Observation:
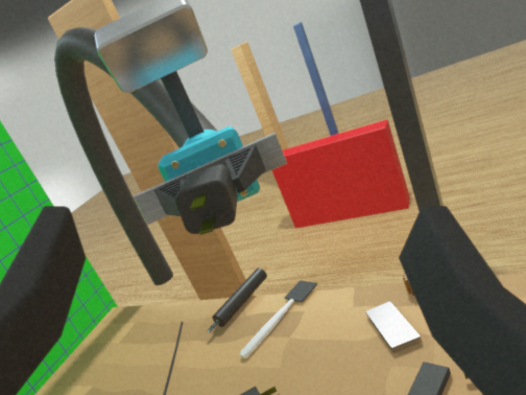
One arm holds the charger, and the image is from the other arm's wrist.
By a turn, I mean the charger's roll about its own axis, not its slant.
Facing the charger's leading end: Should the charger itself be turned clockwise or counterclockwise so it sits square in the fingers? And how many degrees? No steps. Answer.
Counterclockwise, 6°
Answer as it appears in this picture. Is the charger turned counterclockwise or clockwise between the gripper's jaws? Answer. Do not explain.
Clockwise
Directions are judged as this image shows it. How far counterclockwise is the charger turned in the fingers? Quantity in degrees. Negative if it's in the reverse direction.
-6
